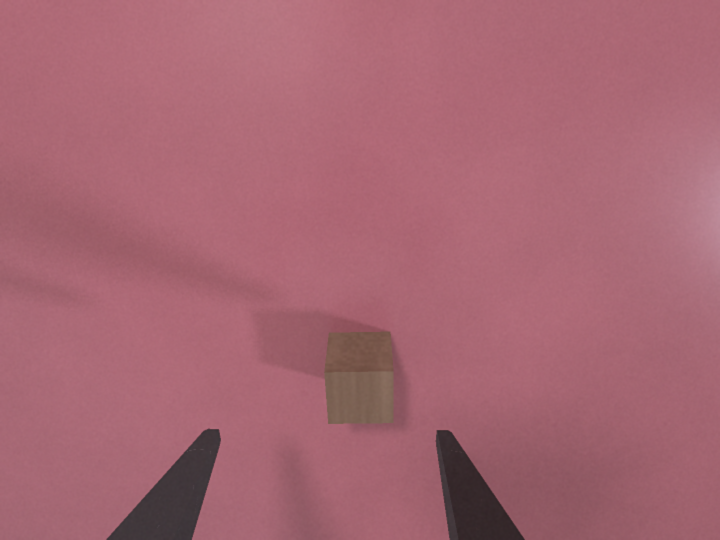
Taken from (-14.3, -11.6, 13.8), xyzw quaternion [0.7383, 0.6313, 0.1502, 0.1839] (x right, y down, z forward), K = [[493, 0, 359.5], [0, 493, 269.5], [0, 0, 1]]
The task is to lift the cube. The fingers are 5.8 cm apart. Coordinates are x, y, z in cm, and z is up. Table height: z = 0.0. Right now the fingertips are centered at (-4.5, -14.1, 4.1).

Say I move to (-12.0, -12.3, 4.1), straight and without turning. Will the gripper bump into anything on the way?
No

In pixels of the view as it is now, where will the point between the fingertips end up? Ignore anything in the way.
(347, 146)

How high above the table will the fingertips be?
4.1 cm
